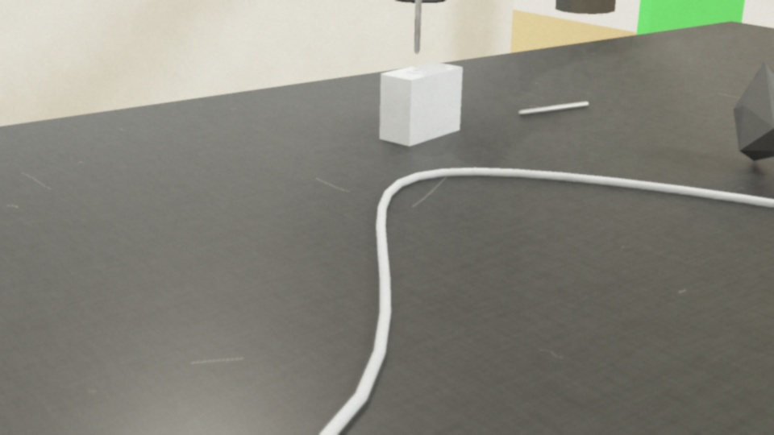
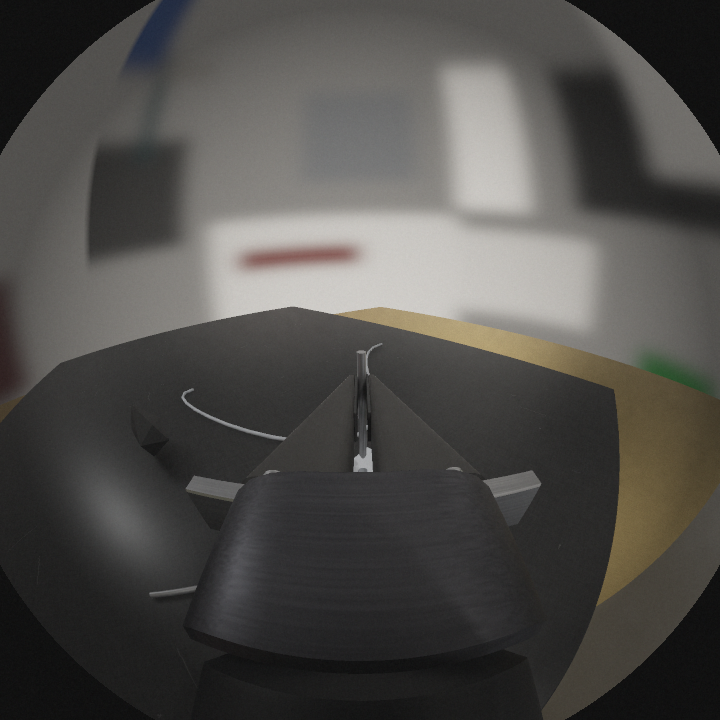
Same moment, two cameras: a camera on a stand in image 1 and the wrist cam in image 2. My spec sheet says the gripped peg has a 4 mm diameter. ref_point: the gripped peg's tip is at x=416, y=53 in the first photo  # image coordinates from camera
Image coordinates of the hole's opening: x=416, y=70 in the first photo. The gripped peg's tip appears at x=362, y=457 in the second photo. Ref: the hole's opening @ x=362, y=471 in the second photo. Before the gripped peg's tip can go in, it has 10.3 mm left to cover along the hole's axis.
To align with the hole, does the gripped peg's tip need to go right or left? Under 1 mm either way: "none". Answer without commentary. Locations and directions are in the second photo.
none
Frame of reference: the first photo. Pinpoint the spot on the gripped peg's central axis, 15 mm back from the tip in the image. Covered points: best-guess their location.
x=417, y=29
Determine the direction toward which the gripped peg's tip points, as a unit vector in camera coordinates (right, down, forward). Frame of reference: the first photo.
[-0.02, 0.94, 0.35]
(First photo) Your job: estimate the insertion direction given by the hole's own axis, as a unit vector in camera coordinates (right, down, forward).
[-0.02, 0.94, 0.35]
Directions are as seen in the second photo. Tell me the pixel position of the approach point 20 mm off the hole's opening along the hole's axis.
x=362, y=444
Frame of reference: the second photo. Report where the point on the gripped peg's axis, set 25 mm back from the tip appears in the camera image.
x=362, y=419
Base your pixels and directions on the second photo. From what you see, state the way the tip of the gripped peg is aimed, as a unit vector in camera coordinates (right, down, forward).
[0.02, 0.94, 0.35]
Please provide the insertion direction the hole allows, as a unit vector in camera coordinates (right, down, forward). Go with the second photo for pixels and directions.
[0.02, 0.94, 0.35]
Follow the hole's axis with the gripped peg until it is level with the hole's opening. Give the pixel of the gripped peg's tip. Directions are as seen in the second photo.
x=363, y=470
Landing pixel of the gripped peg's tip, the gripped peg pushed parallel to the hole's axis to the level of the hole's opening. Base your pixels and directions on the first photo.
x=416, y=70
